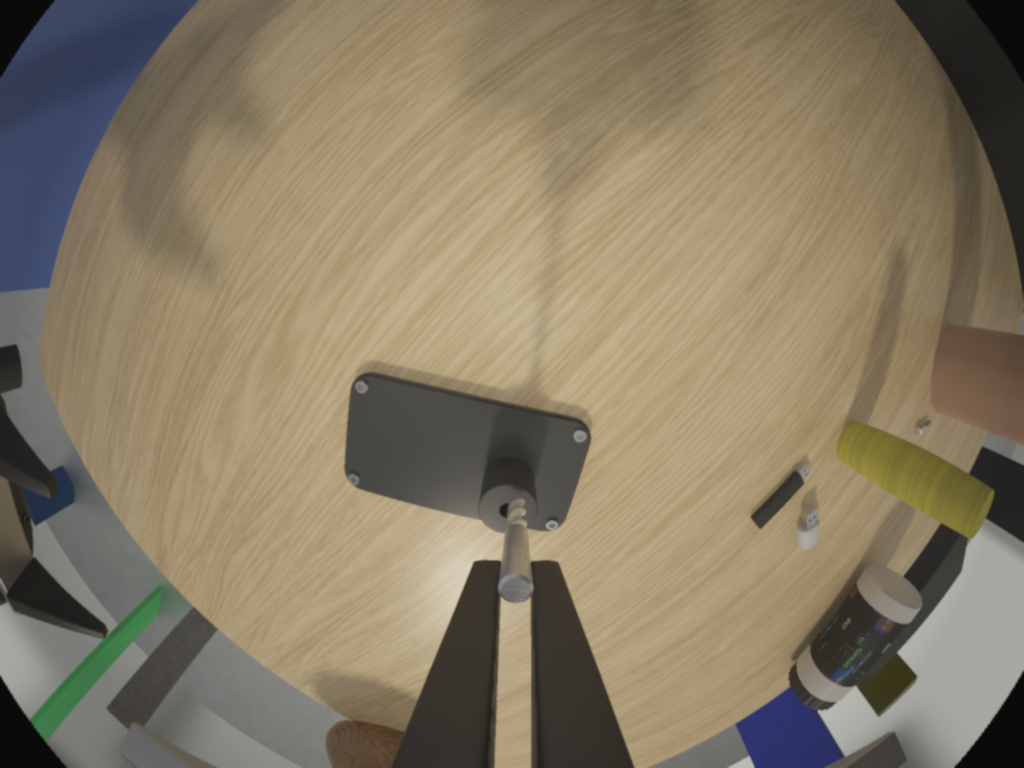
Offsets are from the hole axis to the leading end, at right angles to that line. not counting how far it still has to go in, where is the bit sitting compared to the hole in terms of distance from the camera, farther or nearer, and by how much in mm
nearer, 6 mm
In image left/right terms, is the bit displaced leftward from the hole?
No
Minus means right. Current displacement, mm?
-3 mm
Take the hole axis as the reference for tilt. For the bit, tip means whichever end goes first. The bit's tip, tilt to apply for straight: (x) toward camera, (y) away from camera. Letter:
x
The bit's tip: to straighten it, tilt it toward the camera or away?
Toward, by 19°.
